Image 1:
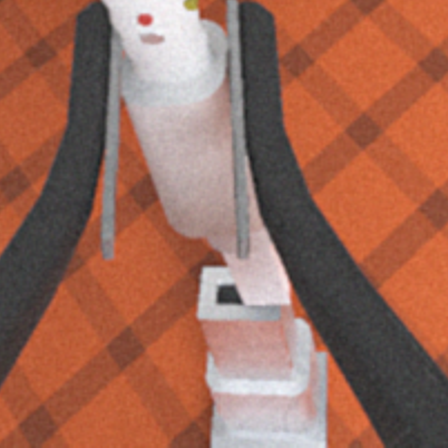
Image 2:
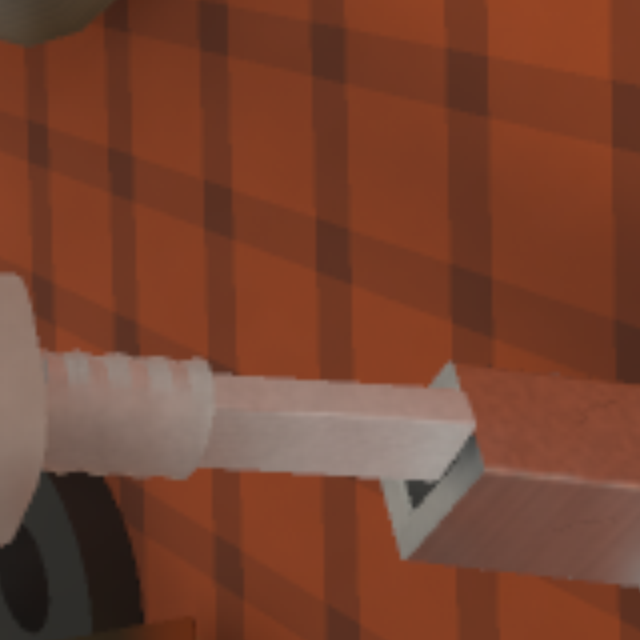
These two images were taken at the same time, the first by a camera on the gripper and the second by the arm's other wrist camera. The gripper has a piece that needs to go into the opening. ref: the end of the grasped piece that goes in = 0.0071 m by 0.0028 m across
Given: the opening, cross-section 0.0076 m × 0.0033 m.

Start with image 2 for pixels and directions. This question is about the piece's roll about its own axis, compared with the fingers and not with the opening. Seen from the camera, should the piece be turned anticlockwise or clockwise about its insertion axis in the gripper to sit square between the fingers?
Anticlockwise

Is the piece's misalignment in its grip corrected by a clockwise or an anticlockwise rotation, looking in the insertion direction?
Anticlockwise

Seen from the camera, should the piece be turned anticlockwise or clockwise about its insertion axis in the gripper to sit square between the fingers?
Anticlockwise

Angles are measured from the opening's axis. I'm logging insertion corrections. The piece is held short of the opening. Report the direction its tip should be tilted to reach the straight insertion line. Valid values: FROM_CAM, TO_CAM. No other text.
FROM_CAM

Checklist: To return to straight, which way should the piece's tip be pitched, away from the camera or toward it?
The tip should be pitched 2° away from the camera.

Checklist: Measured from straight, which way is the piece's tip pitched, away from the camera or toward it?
The tip is pitched 2° toward the camera.

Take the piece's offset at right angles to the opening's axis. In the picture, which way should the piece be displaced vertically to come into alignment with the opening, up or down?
Down

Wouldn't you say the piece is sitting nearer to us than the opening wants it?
Yes

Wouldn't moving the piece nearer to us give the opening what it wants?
No

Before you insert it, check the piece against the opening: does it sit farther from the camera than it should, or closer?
Closer

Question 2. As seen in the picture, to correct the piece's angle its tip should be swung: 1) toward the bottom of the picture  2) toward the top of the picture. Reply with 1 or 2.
1

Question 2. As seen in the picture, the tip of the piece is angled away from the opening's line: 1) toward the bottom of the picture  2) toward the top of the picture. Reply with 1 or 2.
2
